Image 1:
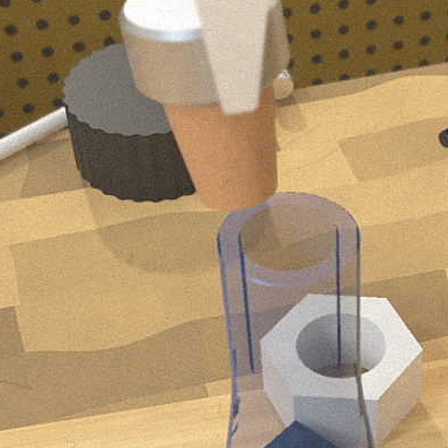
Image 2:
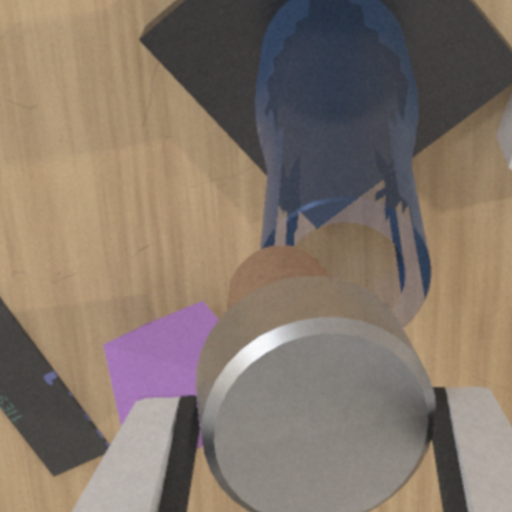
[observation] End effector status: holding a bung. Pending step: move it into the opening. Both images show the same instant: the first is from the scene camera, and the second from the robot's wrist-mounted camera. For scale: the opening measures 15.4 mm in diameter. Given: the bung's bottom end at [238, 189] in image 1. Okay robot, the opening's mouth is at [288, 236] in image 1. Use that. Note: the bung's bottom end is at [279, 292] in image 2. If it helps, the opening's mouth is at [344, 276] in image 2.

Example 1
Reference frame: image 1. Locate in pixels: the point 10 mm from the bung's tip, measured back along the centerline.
[225, 125]
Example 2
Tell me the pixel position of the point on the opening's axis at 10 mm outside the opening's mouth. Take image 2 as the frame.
[346, 319]
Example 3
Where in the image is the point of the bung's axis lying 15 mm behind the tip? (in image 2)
[299, 357]
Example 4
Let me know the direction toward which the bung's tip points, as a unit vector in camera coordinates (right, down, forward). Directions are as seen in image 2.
[-0.15, -0.30, 0.94]
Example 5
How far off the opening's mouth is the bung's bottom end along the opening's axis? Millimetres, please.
16.4 mm
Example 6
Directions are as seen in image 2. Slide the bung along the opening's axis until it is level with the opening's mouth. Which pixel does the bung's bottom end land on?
[283, 223]
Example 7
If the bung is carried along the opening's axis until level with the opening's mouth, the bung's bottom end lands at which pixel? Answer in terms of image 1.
[246, 275]
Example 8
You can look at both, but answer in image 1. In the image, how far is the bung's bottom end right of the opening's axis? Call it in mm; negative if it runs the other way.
-6.8
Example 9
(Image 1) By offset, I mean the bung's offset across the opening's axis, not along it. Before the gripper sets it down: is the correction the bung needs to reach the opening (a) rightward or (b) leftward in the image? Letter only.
a
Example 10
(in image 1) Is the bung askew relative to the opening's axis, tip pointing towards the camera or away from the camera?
Towards
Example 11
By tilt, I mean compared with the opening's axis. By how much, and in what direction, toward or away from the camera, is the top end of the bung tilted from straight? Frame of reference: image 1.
9° away from the camera
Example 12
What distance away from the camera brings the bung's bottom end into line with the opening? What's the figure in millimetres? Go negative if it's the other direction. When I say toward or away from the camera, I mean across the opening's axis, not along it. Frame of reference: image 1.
8.3
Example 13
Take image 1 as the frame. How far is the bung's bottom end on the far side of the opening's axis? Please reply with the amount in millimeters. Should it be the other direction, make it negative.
-8.3
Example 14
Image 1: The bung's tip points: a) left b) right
b
